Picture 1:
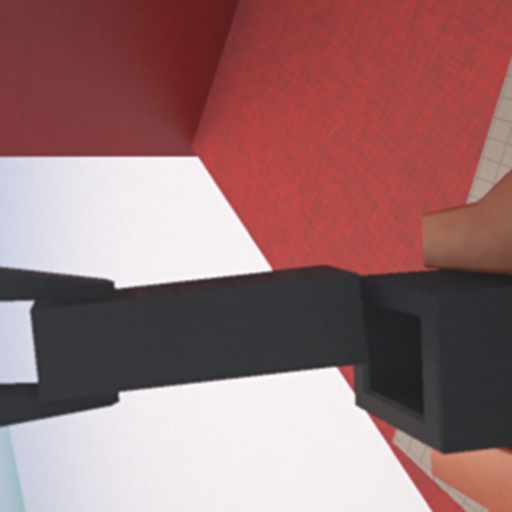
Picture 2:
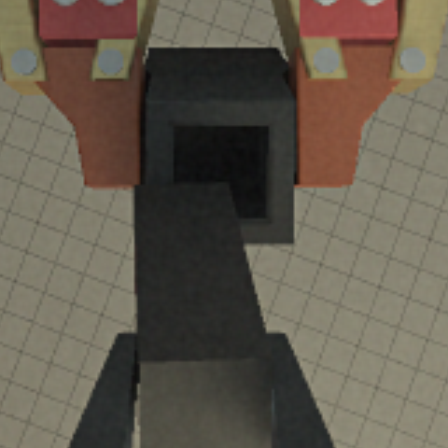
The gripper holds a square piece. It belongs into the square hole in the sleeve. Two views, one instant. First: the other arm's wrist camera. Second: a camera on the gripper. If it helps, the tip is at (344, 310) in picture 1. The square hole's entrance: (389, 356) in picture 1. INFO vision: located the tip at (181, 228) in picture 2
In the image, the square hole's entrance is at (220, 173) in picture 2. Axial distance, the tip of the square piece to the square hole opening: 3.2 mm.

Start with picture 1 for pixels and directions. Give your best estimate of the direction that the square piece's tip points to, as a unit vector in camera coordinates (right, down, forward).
[0.99, -0.11, 0.02]
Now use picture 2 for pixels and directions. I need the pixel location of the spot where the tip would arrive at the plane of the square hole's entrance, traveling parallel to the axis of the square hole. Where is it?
(181, 222)
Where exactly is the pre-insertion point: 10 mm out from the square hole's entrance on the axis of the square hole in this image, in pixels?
(222, 188)
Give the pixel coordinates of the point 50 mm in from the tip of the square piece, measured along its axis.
(203, 395)
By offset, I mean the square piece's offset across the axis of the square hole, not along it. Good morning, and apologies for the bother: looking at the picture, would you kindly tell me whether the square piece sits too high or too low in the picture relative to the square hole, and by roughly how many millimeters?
Too low, by 8.2 mm
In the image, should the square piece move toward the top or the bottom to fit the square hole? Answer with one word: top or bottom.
top
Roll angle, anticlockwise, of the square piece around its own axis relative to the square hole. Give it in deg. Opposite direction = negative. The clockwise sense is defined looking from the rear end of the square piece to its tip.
0
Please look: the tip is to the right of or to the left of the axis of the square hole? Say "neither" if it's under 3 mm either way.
Left
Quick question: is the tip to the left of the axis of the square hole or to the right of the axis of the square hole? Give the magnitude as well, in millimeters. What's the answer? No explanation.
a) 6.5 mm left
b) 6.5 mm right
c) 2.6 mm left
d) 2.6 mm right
a
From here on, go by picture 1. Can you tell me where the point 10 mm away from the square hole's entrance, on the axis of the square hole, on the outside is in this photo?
(334, 361)
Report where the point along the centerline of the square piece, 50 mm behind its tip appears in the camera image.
(67, 342)
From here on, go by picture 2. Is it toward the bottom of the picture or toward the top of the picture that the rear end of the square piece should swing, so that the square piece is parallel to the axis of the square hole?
Up
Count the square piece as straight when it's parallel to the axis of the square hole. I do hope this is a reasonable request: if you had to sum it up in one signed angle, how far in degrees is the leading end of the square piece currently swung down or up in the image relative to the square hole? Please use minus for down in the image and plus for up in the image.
+8°
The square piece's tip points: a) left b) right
a
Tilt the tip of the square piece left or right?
Right
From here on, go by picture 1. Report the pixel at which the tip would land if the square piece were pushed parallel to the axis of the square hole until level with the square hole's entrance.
(361, 309)
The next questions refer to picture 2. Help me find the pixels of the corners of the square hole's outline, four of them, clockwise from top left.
(172, 127), (268, 126), (268, 220), (173, 220)
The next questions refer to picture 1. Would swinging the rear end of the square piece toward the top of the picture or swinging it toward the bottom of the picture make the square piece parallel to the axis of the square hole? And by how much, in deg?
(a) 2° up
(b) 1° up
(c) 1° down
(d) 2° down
a
